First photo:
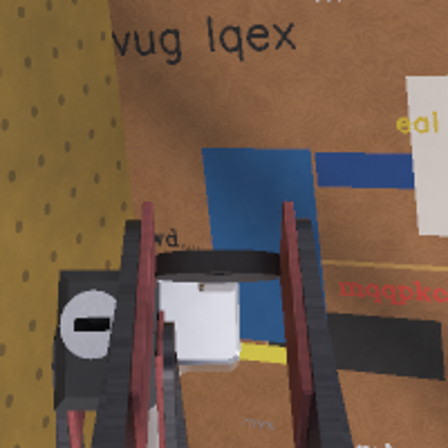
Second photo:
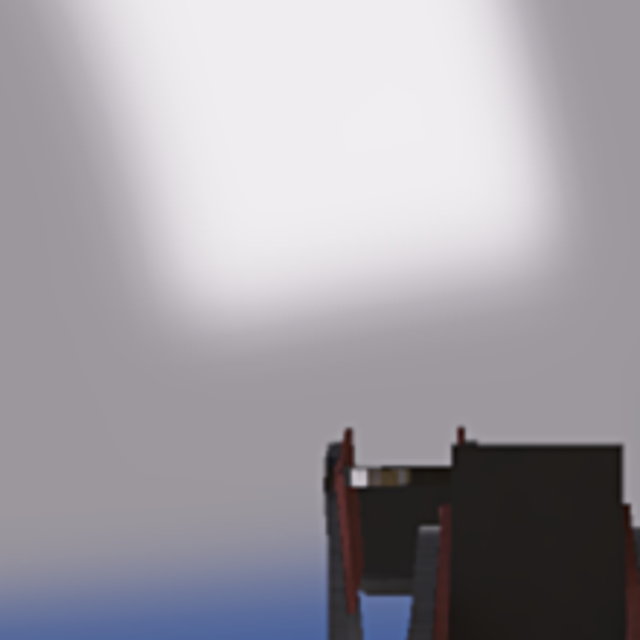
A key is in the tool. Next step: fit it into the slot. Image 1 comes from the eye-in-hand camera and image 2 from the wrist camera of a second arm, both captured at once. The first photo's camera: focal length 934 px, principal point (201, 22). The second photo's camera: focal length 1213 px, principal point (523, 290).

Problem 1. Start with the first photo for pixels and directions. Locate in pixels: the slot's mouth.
(92, 324)

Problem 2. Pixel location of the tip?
(215, 286)

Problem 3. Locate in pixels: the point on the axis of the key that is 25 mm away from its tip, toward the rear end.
(216, 276)

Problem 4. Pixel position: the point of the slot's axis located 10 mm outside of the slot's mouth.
(85, 322)

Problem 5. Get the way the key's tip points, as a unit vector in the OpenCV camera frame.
[0.00, 0.34, 0.94]

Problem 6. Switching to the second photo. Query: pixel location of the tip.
(373, 477)

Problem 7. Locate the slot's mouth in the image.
(547, 526)

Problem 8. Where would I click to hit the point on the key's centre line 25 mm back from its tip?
(391, 476)

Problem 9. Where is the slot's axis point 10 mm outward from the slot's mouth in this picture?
(545, 522)

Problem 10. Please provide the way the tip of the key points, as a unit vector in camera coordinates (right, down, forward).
[0.01, -0.14, -0.99]

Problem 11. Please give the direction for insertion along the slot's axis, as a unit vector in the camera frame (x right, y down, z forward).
[0.00, -0.14, -0.99]

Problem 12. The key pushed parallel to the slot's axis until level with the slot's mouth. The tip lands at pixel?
(370, 478)

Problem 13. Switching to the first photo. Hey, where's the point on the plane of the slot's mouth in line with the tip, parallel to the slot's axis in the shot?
(215, 288)

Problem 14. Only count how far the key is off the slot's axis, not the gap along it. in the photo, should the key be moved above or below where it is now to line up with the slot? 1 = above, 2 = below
2

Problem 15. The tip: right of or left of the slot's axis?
right

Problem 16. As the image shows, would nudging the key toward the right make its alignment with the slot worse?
Yes

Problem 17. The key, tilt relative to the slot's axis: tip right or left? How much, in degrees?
0 deg

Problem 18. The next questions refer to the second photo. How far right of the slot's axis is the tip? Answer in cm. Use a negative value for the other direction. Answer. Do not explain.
-2.42

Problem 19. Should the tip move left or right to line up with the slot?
right
